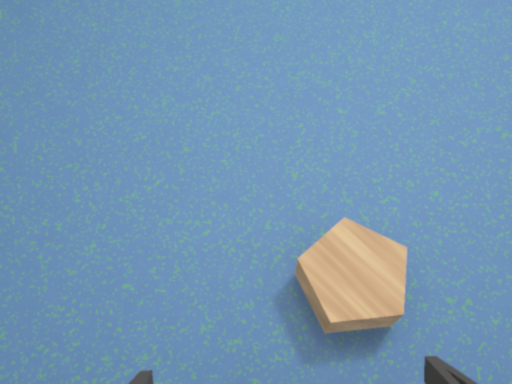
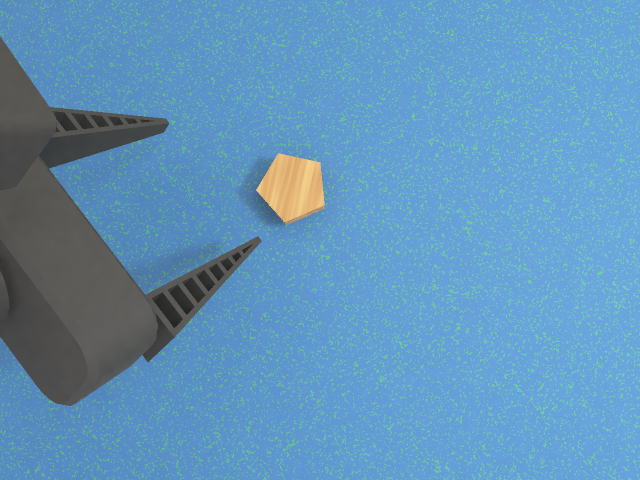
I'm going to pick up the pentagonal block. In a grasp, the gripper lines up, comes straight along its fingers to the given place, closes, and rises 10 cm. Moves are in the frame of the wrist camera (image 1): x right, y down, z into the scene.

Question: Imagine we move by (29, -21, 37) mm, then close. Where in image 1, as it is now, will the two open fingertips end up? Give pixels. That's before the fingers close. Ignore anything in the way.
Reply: (249, 287) and (462, 277)

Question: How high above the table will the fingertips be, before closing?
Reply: 8 mm

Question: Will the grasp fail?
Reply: No

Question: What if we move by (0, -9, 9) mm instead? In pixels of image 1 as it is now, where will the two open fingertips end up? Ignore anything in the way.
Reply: (159, 343) and (414, 331)

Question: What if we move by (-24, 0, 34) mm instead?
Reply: (110, 345) and (328, 334)
